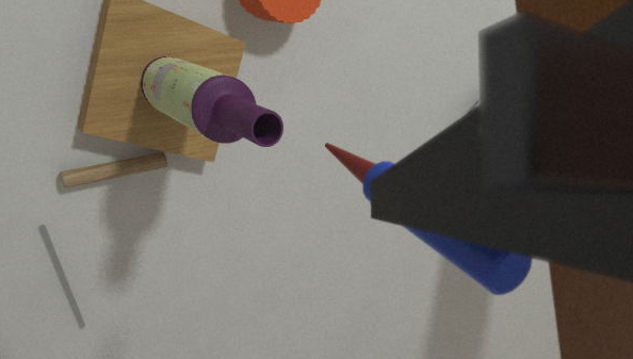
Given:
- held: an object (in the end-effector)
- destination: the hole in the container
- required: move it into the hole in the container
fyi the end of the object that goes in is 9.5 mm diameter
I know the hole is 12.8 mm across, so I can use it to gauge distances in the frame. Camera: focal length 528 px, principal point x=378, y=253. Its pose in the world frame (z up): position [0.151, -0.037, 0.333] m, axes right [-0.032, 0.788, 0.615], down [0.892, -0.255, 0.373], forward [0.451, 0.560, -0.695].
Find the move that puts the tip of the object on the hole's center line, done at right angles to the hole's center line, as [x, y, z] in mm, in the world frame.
[0.5, -6.4, 0.0]

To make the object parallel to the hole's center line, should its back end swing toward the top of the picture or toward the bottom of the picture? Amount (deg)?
Up, 6°

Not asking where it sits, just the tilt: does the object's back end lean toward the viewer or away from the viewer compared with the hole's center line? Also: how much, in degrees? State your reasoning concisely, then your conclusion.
If it were straight, the object would be seen about 36° from end-on
It's seen about 33° from end-on
Its back end leans 36 - 33 = 3° toward the viewer, so its leading end points away from the viewer
=> Toward, 3°

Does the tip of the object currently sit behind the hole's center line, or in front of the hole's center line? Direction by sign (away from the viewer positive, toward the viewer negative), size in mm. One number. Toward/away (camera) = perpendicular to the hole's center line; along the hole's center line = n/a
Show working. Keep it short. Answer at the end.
Leading end at x=327, y=145, hole at x=267, y=129
Gap along the axis ≈ 35.0 mm
Pushed straight in, it lands at x=281, y=126
Its miss has a component of 11.7 px away from the viewer
Scale that way ≈ 2.15 px/mm
Offset = 11.7 / 2.15 = 5.4 mm
=> 5.4

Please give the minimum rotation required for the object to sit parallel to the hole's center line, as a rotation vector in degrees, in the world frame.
[-5, -4, 0]

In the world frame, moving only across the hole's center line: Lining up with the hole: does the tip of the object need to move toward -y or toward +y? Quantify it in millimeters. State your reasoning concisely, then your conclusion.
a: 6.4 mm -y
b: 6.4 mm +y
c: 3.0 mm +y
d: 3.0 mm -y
Move toward the bottom of the picture ≈ 3.4 mm, along [0.89, -0.46, 0.00]
Move away from the viewer ≈ -5.4 mm, along [0.46, 0.89, 0.00]
y: 3.4 × -0.46 + -5.4 × 0.89 = -6.4 mm
=> a
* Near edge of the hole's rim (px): x=254, y=123
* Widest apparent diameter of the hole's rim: 31 px
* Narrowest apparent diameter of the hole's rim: 28 px
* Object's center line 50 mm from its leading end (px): x=402, y=196
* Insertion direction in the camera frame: [-0.61, -0.37, 0.69]
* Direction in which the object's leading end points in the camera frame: [-0.53, -0.46, 0.71]
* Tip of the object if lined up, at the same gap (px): x=312, y=149
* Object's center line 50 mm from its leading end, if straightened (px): x=416, y=182
